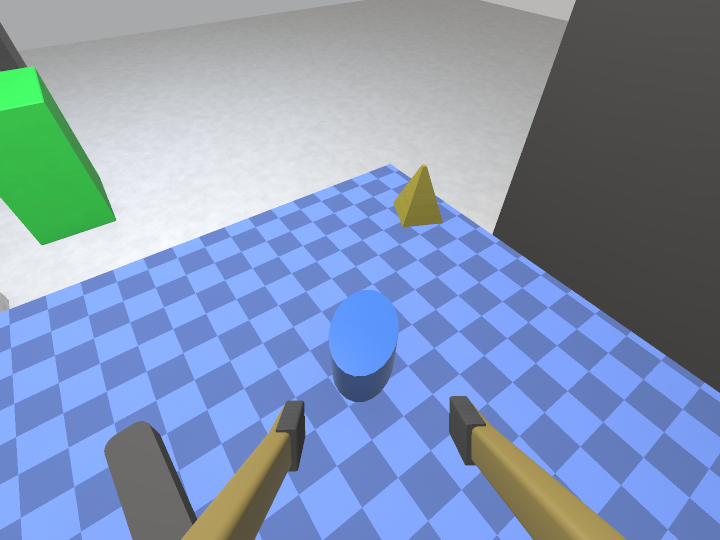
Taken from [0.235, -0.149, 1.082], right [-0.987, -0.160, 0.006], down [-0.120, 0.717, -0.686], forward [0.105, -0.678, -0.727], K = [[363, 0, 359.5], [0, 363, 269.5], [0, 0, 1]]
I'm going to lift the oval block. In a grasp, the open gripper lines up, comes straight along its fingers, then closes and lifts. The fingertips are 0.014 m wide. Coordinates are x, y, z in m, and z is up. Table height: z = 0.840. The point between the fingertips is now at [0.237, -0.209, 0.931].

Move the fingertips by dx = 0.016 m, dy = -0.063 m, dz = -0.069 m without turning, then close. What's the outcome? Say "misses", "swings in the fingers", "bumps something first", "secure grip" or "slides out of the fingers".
secure grip

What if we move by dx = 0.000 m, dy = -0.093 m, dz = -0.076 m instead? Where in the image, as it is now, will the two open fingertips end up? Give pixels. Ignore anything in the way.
[348, 333] and [429, 331]

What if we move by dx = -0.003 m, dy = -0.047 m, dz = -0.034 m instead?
[337, 359] and [442, 357]
